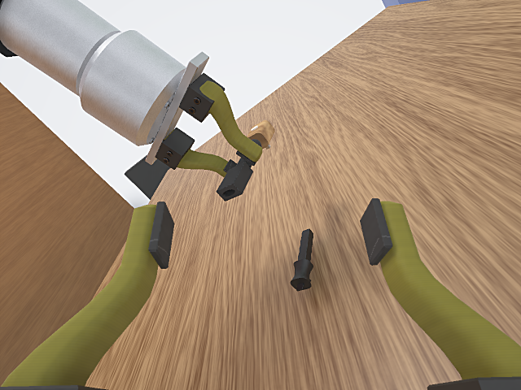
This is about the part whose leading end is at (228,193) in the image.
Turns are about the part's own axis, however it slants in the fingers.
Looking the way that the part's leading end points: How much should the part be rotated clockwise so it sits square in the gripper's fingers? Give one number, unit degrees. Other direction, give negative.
19.7
